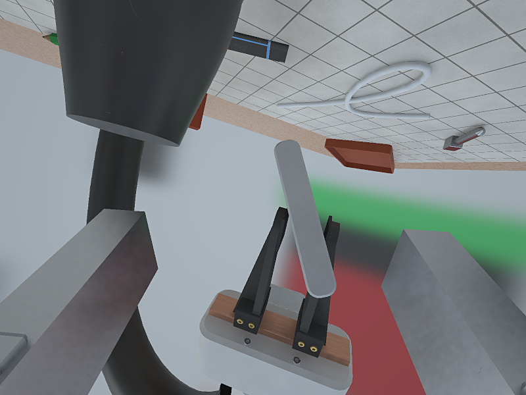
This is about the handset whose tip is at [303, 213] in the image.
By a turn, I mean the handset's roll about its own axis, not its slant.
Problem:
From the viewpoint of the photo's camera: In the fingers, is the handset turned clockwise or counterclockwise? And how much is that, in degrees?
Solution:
28.9° counterclockwise
